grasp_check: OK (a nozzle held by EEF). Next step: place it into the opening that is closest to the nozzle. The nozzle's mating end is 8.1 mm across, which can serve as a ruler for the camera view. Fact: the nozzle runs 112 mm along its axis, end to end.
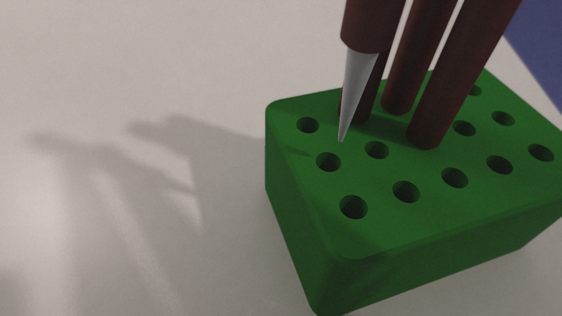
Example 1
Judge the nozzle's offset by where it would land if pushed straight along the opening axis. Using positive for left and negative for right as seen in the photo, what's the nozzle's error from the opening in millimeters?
-2.1 mm
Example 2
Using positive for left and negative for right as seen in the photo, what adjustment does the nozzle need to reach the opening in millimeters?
+2.1 mm
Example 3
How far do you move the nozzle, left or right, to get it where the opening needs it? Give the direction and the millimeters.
2.1 mm left
